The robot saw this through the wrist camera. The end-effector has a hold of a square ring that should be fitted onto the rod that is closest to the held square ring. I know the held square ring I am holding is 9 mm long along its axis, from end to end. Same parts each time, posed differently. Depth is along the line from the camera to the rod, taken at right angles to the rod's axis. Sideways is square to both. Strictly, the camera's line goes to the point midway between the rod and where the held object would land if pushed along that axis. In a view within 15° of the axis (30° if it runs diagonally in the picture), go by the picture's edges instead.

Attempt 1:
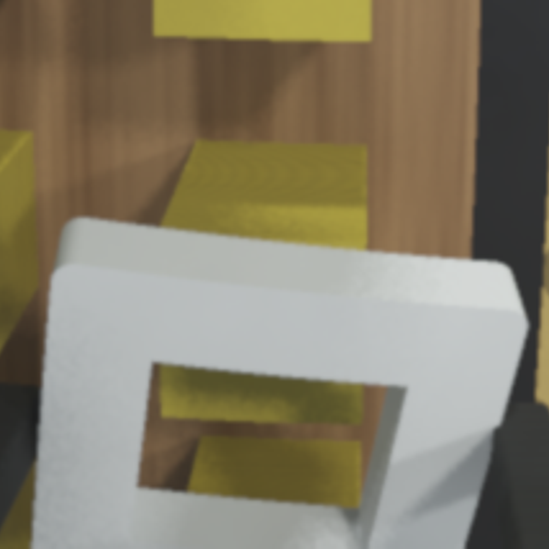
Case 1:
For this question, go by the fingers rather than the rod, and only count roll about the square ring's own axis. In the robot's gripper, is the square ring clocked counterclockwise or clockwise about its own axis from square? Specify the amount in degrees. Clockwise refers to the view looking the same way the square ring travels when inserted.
Clockwise, 8.7°

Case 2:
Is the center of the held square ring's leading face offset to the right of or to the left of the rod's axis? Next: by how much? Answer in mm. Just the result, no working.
Right, 1.8 mm

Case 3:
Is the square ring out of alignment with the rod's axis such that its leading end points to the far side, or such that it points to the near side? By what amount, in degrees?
Near side, 10.4°

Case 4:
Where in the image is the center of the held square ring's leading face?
(262, 416)

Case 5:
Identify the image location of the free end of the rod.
(260, 333)

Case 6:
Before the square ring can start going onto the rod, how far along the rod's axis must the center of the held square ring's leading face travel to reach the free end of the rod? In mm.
19.8 mm

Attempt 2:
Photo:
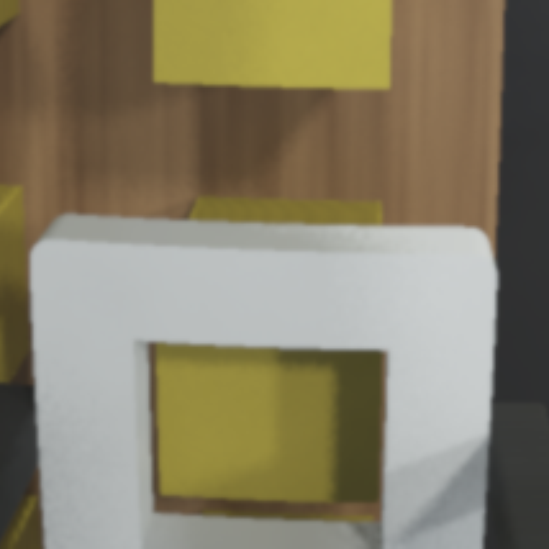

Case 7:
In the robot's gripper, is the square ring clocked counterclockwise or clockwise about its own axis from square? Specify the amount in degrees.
0.0°

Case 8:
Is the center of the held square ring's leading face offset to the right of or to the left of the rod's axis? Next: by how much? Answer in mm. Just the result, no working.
0.0 mm

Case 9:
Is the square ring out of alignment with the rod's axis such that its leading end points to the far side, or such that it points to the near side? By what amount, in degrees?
0.0°

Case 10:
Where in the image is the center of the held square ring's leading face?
(266, 420)

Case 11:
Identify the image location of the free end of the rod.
(269, 405)

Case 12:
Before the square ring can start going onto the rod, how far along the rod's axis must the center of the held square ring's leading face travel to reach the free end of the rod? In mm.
4.1 mm

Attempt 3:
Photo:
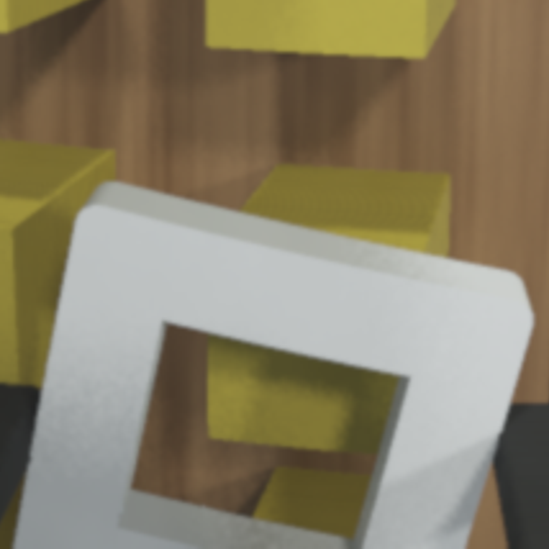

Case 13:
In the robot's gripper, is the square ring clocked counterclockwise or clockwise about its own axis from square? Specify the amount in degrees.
Clockwise, 12.2°

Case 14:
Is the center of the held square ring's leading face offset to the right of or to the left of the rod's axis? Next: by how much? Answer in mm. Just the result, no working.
Left, 1.2 mm

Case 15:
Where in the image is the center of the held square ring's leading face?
(265, 420)

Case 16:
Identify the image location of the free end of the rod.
(310, 356)

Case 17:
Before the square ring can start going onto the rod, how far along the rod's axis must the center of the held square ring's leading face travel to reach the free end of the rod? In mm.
15.2 mm

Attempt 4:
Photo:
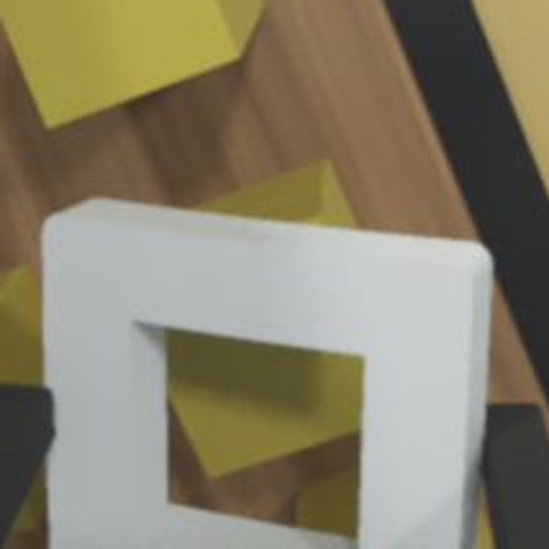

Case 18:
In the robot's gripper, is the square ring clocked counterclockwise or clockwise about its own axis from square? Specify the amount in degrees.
Clockwise, 0.5°

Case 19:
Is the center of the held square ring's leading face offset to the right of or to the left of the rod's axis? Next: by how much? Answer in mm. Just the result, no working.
Right, 2.4 mm

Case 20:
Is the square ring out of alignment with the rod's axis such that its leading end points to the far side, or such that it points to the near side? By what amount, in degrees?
Far side, 1.0°

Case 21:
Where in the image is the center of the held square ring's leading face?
(273, 422)

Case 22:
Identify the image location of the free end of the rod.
(262, 366)

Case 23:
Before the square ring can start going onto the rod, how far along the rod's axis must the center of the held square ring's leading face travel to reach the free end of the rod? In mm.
20.0 mm

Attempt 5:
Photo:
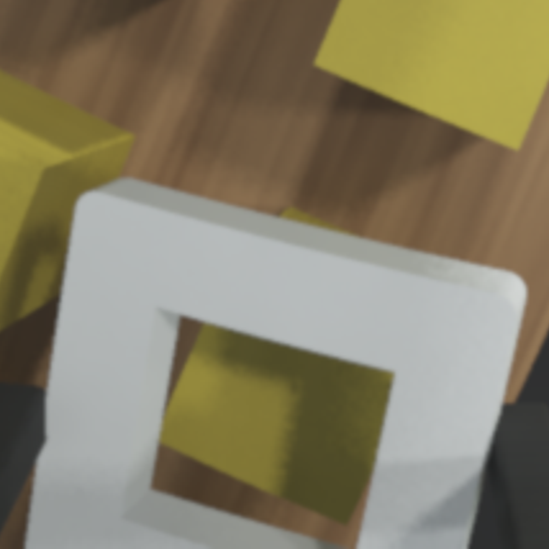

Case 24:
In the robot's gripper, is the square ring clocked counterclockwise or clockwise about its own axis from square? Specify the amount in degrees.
Clockwise, 9.8°

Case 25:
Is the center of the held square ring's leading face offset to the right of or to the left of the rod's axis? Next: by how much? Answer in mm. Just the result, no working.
Right, 0.3 mm

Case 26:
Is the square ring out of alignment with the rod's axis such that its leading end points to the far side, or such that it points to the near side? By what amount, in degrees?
Near side, 5.6°

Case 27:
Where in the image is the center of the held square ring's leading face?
(275, 422)

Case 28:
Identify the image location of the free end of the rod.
(289, 395)

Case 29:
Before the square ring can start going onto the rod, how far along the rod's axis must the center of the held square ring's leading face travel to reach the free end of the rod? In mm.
10.3 mm
